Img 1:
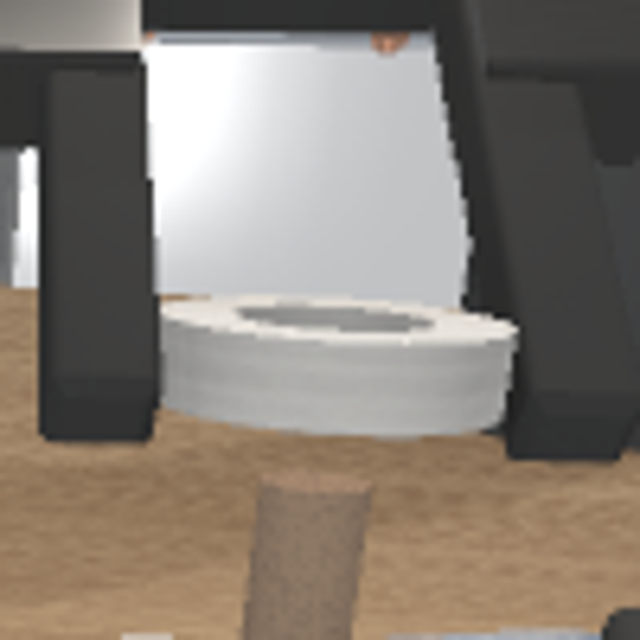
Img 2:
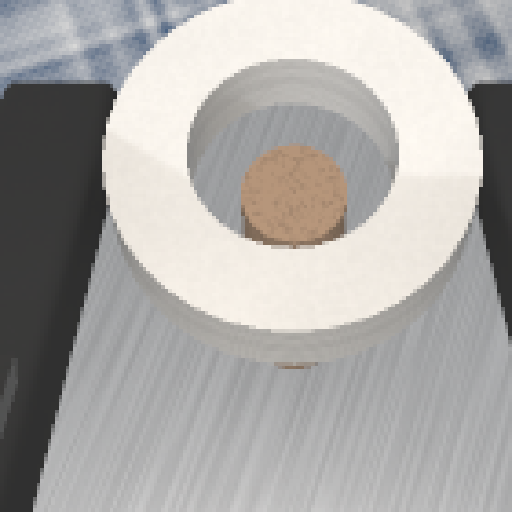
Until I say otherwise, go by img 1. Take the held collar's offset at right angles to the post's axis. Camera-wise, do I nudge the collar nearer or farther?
nearer
